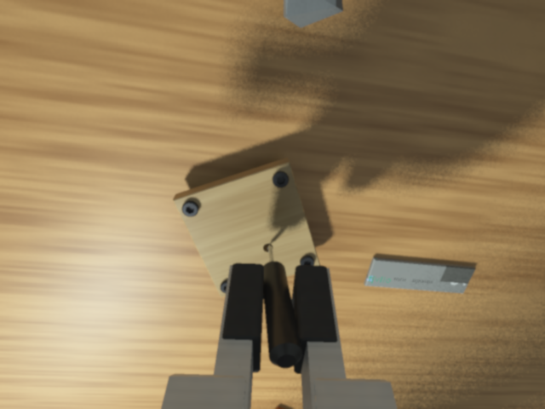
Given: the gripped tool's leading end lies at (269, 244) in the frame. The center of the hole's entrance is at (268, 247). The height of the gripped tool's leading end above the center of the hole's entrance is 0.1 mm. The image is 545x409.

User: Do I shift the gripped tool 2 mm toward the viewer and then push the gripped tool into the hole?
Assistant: Not yet. That move goes the wrong way. Move the gripped tool 2 mm away from the viewer. Then slide it straight in.
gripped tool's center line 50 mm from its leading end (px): (282, 333)
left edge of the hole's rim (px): (263, 248)
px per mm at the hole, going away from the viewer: 1.9
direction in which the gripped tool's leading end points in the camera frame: [-0.09, -0.41, 0.91]
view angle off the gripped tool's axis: 32 degrees
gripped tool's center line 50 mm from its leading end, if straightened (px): (282, 333)
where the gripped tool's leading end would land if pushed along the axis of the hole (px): (269, 244)
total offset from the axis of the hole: 2 mm
